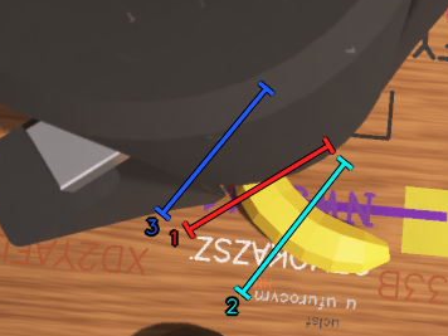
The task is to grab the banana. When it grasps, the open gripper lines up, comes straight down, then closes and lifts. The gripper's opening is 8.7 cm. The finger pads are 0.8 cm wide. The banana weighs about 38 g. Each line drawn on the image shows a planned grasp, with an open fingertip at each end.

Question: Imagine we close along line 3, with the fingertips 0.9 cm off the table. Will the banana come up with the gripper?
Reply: No
